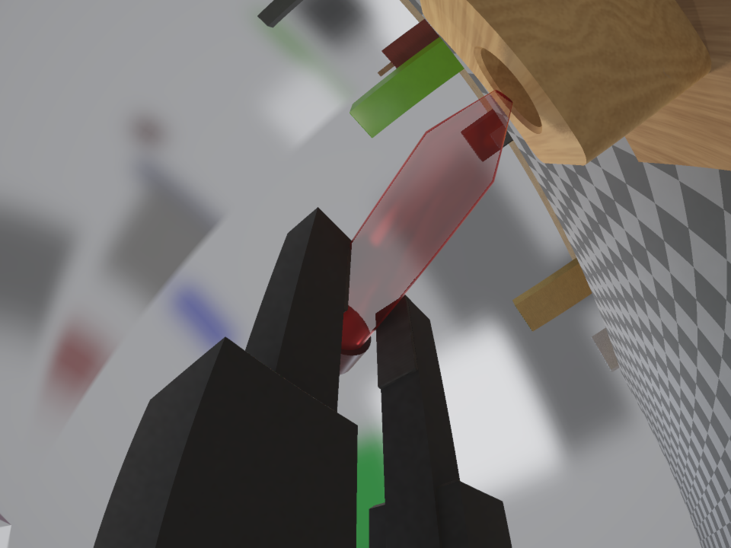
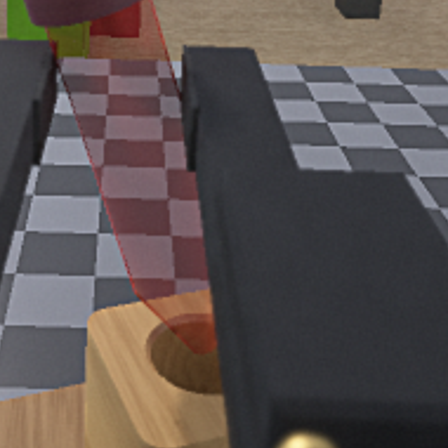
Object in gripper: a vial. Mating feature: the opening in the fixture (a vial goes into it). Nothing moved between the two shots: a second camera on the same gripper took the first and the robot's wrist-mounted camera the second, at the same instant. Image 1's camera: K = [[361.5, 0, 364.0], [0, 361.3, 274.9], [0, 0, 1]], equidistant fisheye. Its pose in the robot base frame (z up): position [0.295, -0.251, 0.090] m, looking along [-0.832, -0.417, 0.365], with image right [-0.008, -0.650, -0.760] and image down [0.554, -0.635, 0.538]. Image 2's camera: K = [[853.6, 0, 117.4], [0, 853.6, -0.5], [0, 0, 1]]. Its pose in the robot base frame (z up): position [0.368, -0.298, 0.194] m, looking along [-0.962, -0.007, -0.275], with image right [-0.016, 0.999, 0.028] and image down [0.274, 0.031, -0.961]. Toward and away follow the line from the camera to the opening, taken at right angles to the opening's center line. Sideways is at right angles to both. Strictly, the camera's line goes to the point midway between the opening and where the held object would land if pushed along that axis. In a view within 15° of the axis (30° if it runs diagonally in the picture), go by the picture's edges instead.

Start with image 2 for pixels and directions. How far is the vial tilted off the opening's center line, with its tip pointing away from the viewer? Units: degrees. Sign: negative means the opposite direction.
4

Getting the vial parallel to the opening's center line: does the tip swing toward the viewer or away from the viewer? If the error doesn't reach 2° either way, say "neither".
toward

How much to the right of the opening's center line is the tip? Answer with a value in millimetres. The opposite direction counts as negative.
0

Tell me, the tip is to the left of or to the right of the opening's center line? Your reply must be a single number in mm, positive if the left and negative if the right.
0

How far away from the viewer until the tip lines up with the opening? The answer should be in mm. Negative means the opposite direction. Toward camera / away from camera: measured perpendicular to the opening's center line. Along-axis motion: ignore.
1

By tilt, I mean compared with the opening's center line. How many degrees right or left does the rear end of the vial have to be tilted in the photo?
18° right.

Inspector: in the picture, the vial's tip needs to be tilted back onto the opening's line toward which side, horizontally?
Left
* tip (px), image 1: (504, 96)
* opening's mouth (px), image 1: (507, 90)
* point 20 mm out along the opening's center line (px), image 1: (446, 133)
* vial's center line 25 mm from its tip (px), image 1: (448, 172)
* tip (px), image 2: (204, 345)
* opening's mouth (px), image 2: (205, 351)
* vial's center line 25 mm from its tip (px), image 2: (174, 252)
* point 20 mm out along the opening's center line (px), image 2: (211, 273)
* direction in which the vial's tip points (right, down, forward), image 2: [0.28, 0.92, 0.28]
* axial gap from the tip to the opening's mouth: 2 mm
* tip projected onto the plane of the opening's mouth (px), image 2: (203, 352)
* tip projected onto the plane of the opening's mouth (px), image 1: (509, 92)

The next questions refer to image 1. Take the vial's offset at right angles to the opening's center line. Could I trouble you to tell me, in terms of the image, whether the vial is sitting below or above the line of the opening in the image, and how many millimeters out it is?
Below, 1 mm
